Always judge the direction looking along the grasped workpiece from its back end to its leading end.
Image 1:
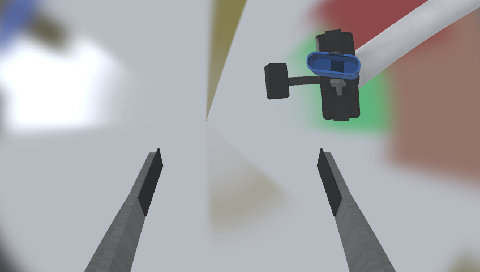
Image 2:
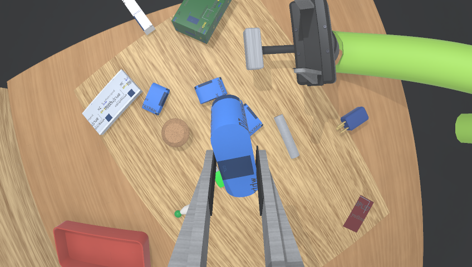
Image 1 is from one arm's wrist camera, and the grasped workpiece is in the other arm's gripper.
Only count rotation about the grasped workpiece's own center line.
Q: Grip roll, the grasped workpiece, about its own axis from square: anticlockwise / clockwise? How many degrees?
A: anticlockwise, 10.9 deg
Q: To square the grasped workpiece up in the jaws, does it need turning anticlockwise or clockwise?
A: clockwise
